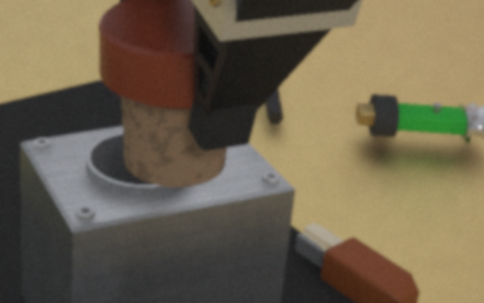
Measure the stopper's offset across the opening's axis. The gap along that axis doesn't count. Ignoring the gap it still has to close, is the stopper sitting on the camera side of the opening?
Yes

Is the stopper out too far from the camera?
No

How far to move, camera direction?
21 mm away from the camera.

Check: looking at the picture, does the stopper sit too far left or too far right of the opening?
Too far right

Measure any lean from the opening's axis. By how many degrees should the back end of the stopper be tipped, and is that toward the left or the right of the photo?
2°, toward the right.

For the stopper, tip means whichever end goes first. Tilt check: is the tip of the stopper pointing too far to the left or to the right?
right
